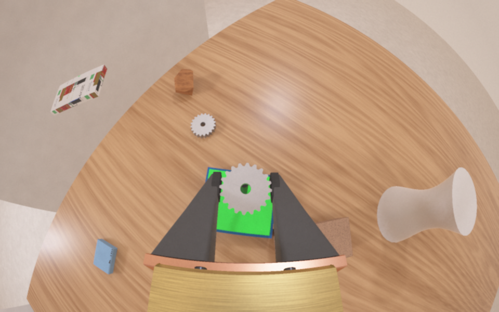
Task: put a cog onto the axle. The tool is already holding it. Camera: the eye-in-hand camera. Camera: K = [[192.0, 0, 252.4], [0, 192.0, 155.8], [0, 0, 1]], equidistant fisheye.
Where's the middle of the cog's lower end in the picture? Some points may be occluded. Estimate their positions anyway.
(245, 189)
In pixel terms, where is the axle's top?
(244, 182)
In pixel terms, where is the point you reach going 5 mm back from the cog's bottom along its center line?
(245, 188)
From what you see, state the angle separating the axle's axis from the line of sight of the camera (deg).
11.2°
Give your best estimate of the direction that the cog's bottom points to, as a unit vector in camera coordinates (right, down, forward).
[-0.04, 0.22, 0.97]
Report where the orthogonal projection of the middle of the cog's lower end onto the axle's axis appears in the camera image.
(244, 180)
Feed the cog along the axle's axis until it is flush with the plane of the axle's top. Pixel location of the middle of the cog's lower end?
(245, 191)
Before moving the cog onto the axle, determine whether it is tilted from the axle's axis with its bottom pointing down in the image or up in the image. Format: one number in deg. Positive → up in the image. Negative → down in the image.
6.2
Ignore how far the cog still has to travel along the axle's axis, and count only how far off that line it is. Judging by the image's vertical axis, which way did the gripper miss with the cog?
Down
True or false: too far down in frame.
True
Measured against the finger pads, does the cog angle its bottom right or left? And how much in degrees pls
0.0°
